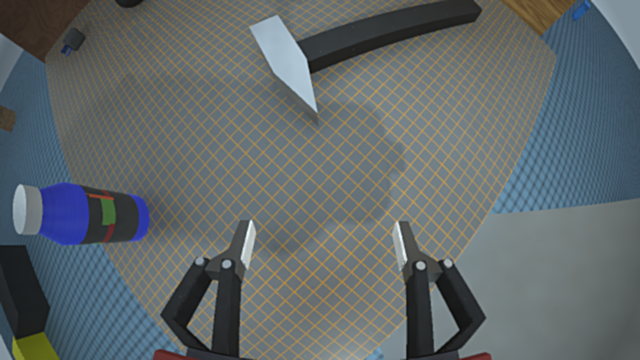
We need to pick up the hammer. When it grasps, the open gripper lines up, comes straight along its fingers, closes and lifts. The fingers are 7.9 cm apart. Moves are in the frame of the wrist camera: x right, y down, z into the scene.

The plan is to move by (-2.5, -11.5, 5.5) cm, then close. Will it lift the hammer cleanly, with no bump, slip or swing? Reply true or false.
true
